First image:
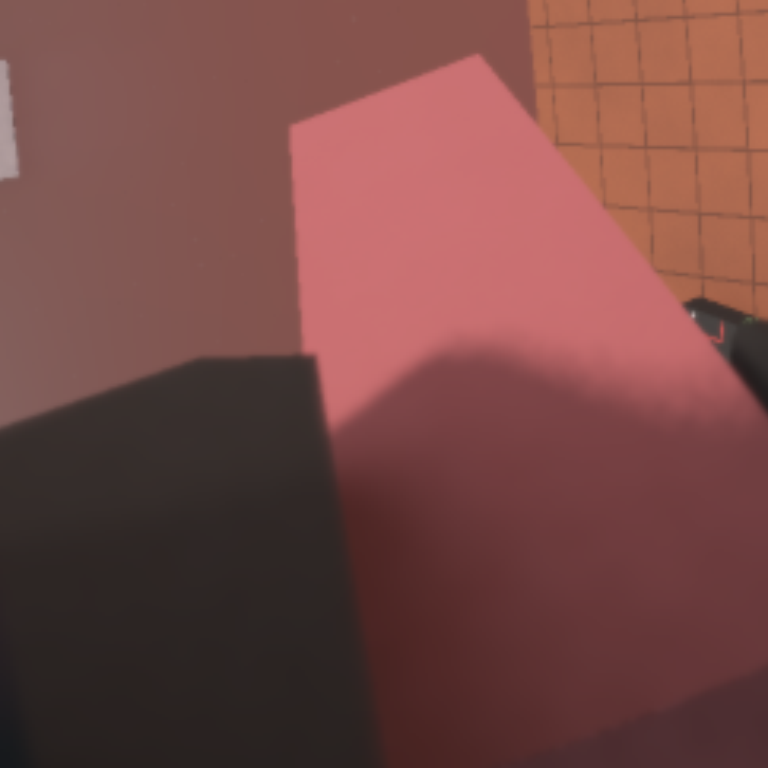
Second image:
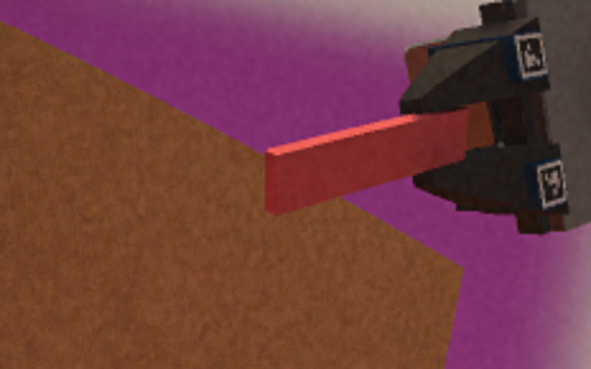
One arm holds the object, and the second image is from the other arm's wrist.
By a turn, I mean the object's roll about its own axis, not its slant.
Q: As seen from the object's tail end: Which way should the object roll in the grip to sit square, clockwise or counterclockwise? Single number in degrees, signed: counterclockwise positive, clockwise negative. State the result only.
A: -19.2
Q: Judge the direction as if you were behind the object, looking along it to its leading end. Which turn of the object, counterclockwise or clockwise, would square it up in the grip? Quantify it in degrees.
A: Clockwise, 19.2°
